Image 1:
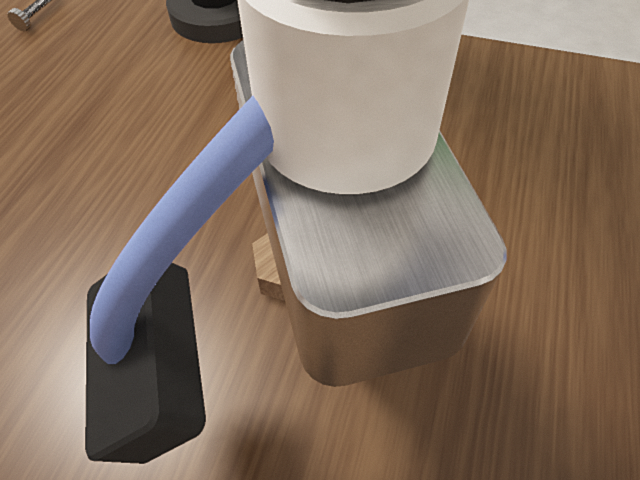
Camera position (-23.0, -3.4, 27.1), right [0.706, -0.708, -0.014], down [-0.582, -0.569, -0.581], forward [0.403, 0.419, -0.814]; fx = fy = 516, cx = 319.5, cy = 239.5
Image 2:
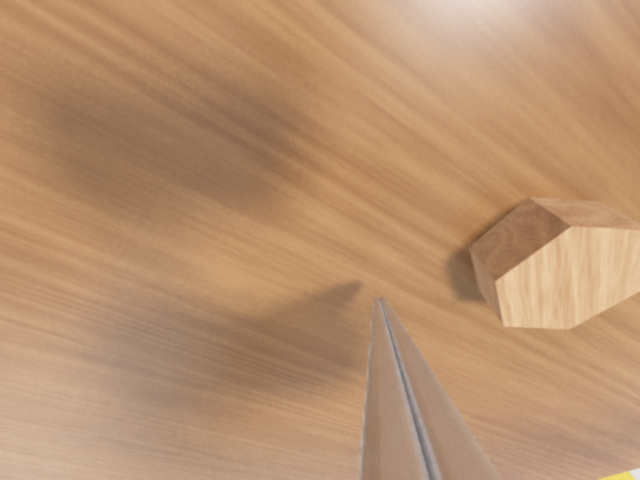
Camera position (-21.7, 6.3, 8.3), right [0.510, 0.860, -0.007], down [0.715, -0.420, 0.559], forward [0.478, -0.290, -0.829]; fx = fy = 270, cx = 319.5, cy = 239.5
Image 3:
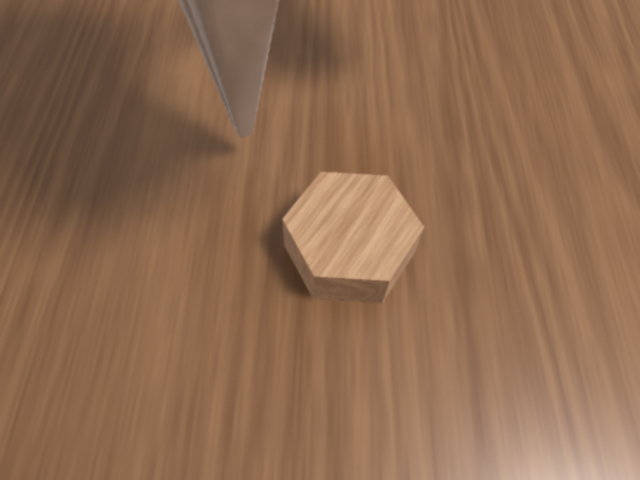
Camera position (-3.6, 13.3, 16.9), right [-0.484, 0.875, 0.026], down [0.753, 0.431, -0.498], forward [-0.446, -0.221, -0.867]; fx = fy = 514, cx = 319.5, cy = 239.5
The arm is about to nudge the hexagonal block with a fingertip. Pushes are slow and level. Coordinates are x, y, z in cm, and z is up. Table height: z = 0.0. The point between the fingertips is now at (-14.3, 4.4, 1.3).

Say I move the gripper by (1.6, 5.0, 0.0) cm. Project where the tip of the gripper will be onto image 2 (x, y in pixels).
(532, 278)

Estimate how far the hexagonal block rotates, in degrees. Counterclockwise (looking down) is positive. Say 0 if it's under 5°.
0
